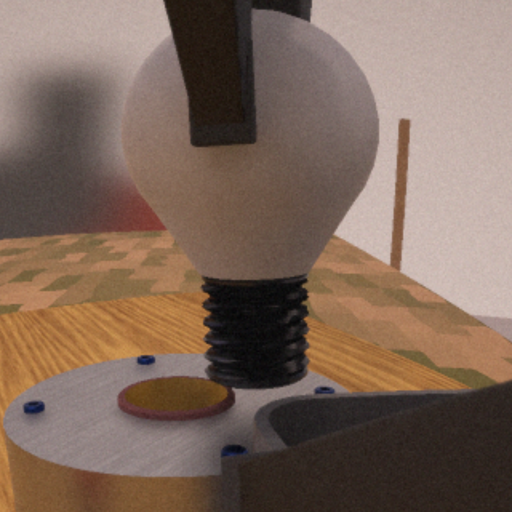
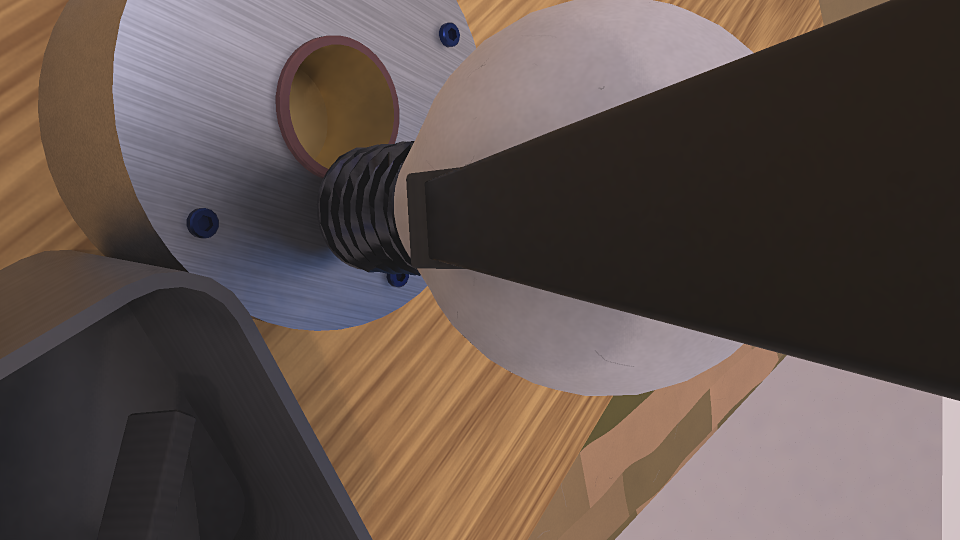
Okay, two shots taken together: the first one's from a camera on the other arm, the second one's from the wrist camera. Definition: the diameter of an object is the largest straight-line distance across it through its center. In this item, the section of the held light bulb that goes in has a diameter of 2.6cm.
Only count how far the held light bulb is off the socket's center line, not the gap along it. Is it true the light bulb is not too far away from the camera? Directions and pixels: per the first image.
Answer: Yes
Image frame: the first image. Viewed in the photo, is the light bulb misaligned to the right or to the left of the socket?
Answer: Right
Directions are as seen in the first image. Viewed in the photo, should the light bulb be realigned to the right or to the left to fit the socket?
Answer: Left
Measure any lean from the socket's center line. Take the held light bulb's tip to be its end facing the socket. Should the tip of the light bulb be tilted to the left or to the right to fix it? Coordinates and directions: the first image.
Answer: The tip should be tilted to the left.
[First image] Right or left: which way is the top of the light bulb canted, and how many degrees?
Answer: Left, 2.9 degrees
